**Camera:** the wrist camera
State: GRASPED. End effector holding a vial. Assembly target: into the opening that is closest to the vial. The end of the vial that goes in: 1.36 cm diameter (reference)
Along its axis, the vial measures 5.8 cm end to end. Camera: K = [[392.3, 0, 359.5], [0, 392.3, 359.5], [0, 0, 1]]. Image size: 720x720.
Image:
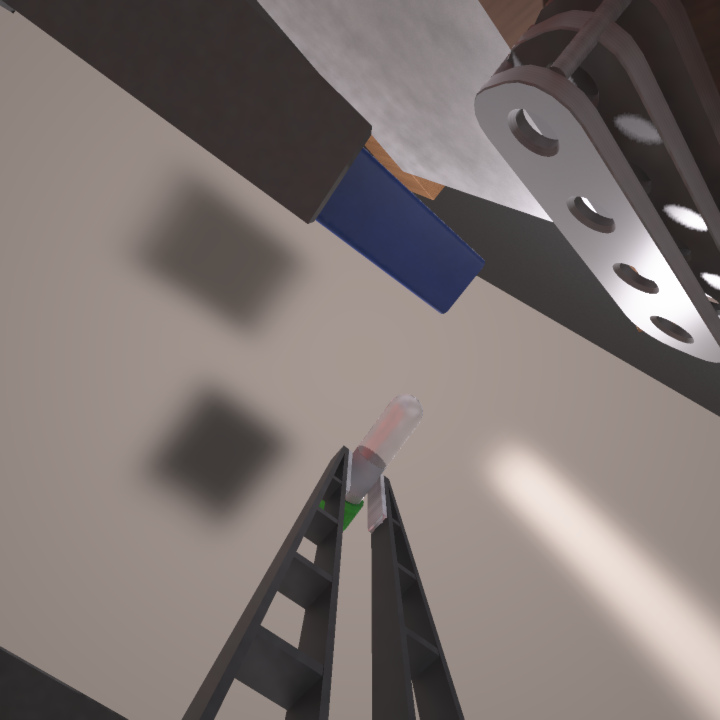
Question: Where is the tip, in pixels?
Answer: [415, 397]
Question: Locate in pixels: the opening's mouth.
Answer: [590, 215]
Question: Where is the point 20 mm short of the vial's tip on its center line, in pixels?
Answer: [385, 439]
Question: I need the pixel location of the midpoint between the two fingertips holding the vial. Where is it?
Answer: [360, 469]
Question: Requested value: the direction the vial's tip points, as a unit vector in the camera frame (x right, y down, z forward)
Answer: [0.57, -0.81, -0.12]
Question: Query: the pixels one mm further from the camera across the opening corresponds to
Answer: 1.4
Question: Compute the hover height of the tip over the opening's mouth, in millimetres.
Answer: 82.8
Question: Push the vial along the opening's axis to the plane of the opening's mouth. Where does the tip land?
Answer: [574, 219]
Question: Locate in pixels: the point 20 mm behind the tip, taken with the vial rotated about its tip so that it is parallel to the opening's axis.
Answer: [381, 435]
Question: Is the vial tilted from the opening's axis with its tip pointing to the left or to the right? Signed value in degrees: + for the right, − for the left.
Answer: -5
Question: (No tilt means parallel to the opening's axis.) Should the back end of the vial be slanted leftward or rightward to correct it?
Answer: It should be slanted leftward.
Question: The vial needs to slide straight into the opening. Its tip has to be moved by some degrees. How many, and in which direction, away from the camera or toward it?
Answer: 3 degrees, toward the camera.
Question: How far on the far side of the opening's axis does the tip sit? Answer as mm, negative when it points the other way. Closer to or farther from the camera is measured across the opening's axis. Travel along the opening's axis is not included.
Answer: 9.3
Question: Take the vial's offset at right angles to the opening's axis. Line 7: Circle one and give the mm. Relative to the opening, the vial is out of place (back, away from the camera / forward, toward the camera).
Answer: Back, away from the camera, 9.3 mm
